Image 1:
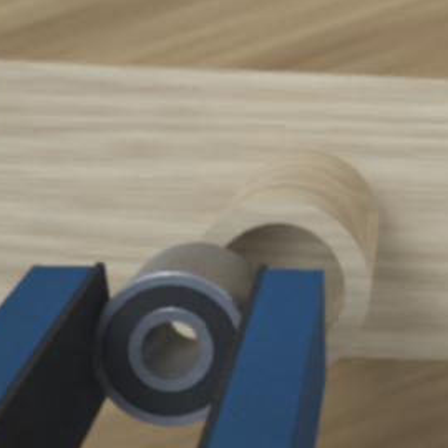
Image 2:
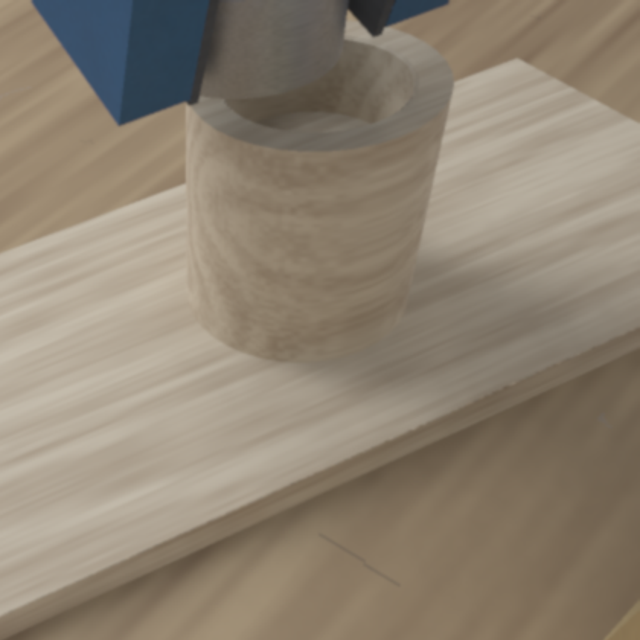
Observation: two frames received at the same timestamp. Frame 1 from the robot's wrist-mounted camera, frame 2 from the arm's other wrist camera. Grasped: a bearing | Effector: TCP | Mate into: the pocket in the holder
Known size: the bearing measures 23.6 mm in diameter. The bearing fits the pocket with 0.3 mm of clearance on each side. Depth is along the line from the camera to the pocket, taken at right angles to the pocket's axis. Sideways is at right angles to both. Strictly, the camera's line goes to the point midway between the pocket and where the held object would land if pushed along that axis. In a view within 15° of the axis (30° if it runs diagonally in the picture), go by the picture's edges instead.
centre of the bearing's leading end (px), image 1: x=197, y=311
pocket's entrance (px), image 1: x=277, y=291
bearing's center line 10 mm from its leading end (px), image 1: x=174, y=345
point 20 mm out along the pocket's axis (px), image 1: x=248, y=355
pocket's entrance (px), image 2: x=316, y=80
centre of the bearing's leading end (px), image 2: x=241, y=48
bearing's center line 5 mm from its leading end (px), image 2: x=243, y=7
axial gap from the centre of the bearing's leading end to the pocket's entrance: 8.0 mm
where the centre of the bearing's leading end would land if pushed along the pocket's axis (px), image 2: x=239, y=108
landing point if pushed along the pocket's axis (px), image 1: x=212, y=289
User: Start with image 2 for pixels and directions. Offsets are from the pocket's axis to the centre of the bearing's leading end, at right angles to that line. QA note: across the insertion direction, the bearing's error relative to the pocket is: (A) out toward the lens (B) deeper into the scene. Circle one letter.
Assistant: A
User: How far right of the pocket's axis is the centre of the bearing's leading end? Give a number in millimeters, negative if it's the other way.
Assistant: -9.4
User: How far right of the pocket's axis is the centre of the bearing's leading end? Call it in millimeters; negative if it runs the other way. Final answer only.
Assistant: -9.4
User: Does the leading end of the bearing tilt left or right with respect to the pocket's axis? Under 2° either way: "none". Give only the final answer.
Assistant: none
